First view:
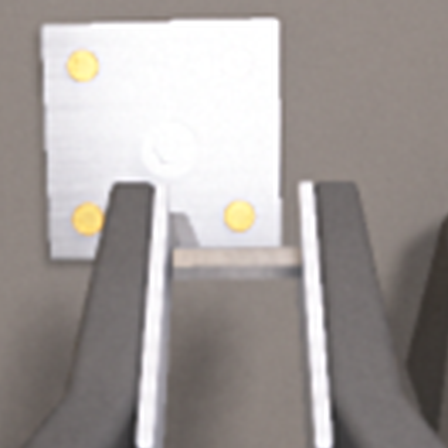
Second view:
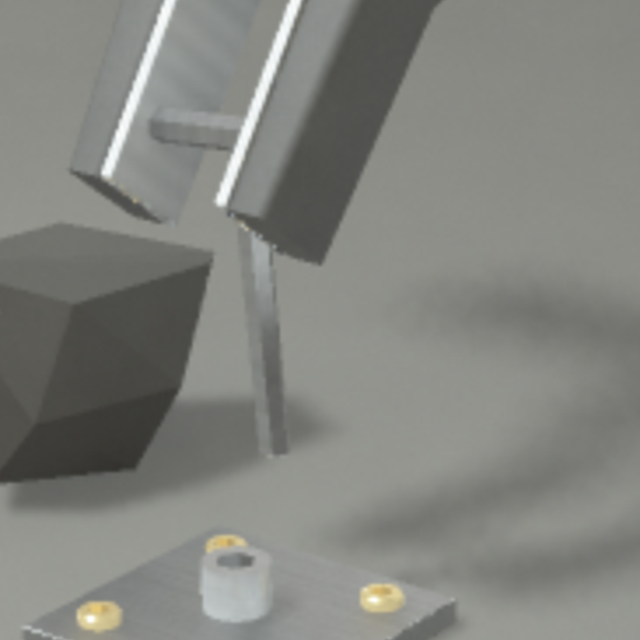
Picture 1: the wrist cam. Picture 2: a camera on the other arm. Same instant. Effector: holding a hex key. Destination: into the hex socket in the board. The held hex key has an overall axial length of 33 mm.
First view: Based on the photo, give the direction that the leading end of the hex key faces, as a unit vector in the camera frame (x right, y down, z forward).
[-0.09, -0.09, 0.99]
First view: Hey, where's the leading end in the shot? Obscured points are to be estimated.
(177, 223)
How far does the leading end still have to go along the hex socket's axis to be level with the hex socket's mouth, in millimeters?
8.3 mm
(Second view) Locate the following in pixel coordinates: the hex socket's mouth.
(235, 560)
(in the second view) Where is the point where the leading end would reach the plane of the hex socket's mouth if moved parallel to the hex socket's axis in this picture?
(277, 529)
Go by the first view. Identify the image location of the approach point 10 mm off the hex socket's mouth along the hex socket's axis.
(164, 154)
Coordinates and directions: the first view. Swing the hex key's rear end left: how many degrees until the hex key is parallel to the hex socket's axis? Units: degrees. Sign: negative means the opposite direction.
+5
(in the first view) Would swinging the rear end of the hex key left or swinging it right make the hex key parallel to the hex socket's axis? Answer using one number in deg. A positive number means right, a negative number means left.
-5
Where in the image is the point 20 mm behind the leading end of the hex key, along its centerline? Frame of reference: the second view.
(256, 254)
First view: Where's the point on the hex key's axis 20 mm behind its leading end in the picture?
(184, 246)
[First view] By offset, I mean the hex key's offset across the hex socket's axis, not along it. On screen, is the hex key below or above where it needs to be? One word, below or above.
below
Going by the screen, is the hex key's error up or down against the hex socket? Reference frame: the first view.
The error is down on the screen.
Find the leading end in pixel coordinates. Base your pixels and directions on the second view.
(275, 453)
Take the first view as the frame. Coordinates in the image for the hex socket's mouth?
(169, 149)
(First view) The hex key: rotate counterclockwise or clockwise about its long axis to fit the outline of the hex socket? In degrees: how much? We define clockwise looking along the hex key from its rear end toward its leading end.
Unclear from this view: somewhere between 11 degrees clockwise and 20 degrees counterclockwise. A closer look or another angle would help.
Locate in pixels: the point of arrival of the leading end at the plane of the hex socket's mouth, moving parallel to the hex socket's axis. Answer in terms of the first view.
(181, 214)
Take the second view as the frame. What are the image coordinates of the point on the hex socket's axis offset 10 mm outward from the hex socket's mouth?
(232, 466)
